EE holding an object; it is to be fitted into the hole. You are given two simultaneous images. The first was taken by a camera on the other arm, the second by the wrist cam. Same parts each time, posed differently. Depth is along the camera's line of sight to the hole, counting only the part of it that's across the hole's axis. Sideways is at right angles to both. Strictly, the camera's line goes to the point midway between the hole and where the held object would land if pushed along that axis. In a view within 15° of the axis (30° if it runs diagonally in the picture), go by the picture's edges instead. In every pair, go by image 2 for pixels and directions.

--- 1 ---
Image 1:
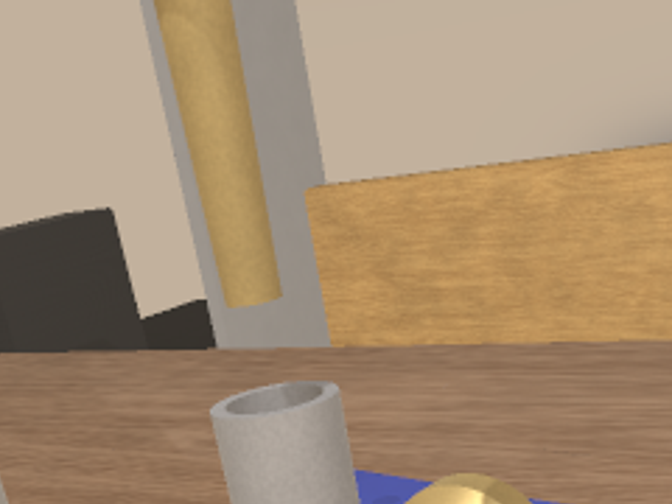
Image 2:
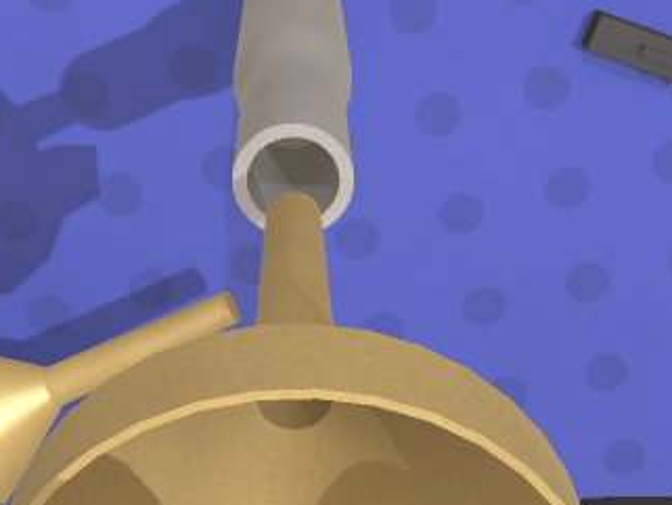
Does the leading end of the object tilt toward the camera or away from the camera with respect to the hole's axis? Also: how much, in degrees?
0°

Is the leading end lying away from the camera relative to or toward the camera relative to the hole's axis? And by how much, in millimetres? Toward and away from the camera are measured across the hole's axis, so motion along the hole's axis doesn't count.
0 mm

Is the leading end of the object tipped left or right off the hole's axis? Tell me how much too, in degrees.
0°

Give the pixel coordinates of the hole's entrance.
x=293, y=180

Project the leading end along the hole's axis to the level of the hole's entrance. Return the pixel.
x=293, y=180

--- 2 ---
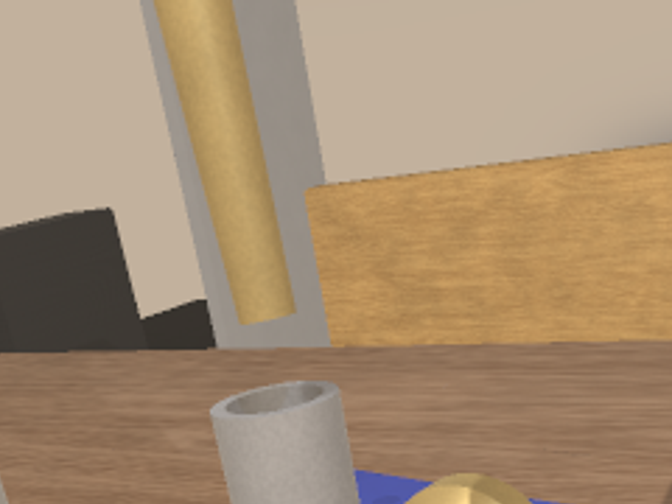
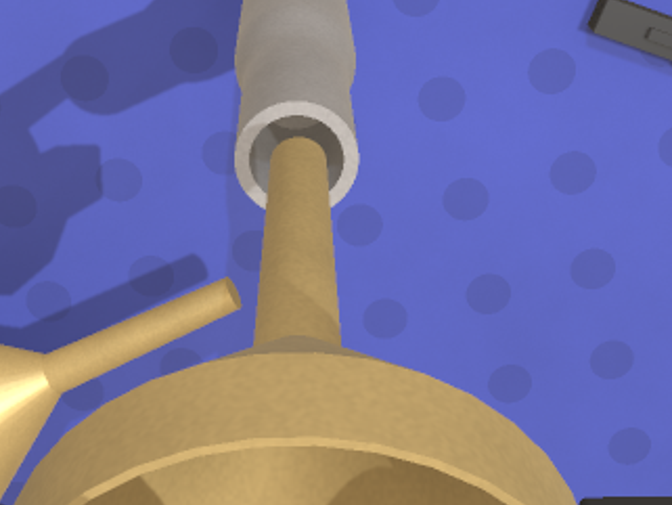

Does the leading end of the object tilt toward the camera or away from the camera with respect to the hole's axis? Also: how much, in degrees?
7° toward

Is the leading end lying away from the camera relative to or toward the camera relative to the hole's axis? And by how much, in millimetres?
4 mm toward

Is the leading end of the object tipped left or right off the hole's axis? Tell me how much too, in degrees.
1° right

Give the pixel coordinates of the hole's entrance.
x=296, y=160

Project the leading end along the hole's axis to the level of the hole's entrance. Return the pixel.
x=297, y=133

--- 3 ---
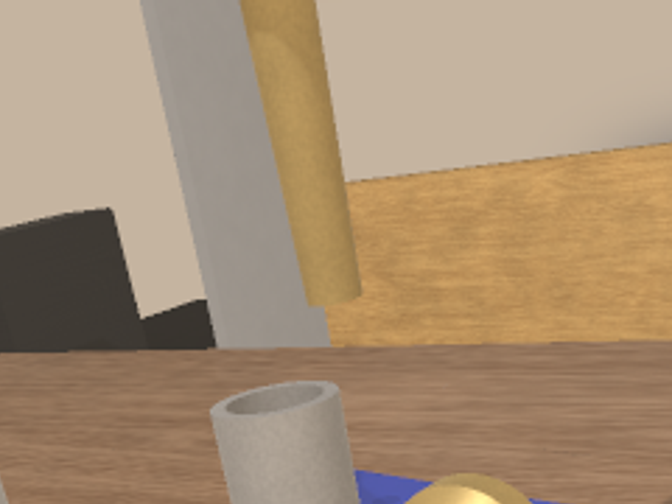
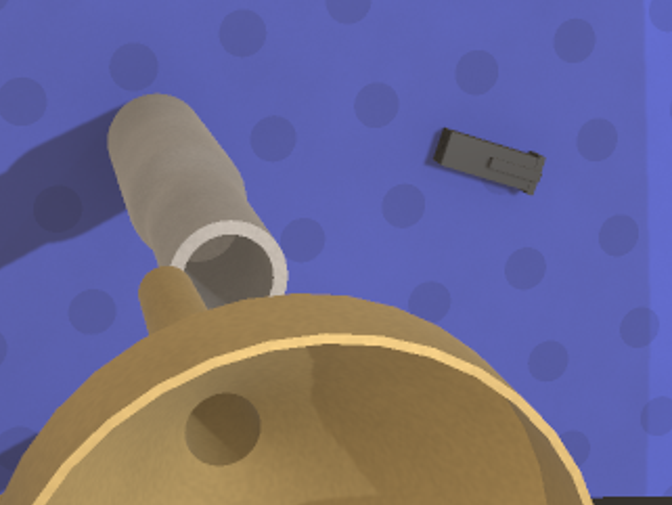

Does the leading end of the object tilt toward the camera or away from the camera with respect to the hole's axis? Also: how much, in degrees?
1° toward

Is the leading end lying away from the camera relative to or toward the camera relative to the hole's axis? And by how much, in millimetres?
7 mm toward

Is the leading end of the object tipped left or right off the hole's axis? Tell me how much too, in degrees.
1° left

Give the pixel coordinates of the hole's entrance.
x=228, y=279

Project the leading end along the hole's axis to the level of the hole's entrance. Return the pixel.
x=157, y=268

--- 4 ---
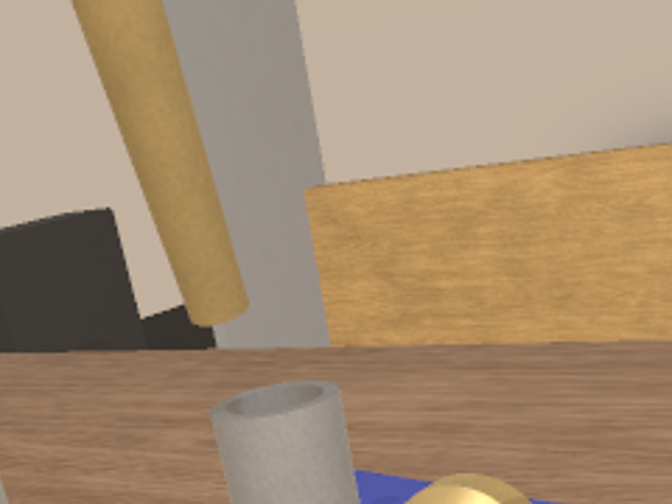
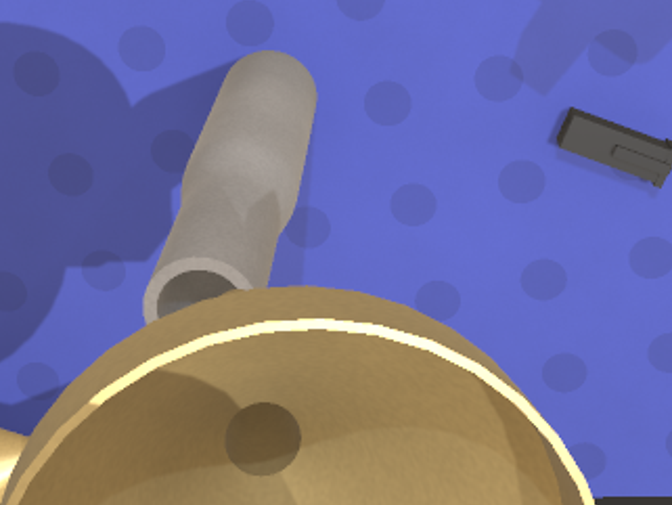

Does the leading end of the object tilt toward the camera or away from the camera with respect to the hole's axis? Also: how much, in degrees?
14° away

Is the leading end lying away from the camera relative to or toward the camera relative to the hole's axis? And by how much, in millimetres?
9 mm toward

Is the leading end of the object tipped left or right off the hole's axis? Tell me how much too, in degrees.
7° left

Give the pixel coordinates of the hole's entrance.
x=201, y=310

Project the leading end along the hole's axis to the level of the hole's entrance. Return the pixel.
x=249, y=271
